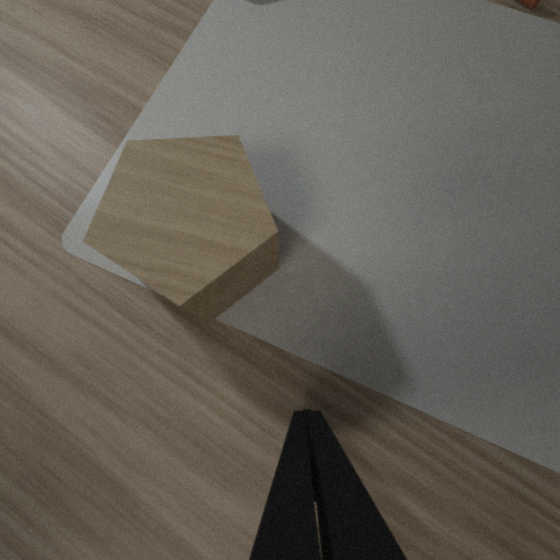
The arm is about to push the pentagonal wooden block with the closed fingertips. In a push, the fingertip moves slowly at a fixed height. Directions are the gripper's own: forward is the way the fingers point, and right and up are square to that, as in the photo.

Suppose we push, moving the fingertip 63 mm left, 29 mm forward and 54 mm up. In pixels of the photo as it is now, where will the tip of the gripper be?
(159, 271)

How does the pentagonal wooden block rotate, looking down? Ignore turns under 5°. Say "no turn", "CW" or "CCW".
CW
